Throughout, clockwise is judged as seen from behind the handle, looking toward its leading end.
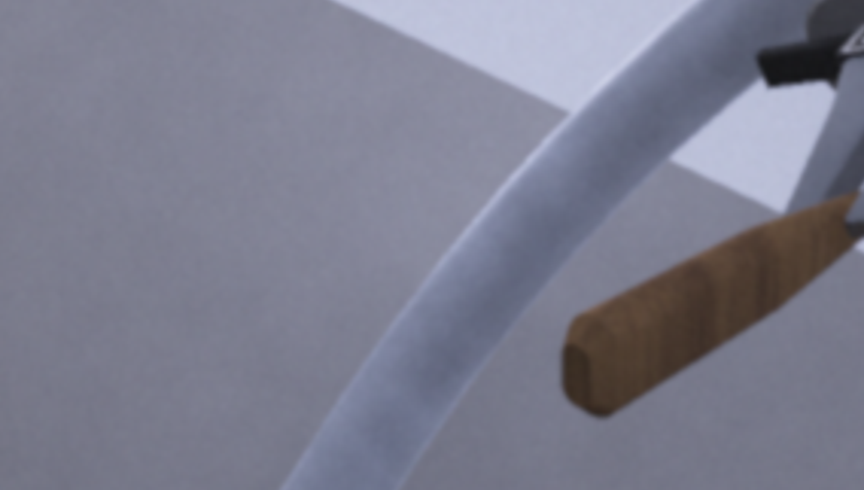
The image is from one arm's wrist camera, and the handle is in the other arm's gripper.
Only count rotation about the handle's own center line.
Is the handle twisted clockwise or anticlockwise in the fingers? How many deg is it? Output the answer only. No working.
13 degrees anticlockwise

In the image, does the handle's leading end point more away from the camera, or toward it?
toward
